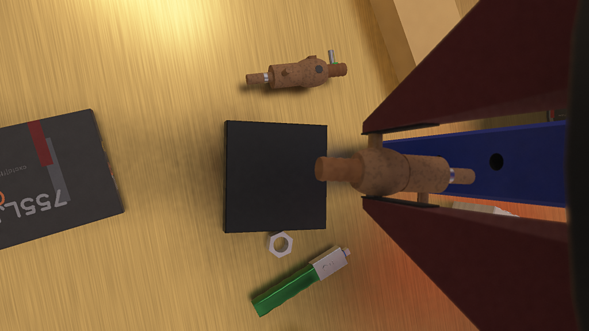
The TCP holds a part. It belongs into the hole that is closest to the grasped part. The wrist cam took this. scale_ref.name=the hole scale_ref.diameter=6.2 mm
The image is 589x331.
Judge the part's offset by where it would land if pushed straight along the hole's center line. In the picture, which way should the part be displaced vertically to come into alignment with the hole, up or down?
Up
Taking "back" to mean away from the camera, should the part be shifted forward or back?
forward
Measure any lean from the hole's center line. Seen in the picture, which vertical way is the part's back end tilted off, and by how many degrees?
Up, 3°
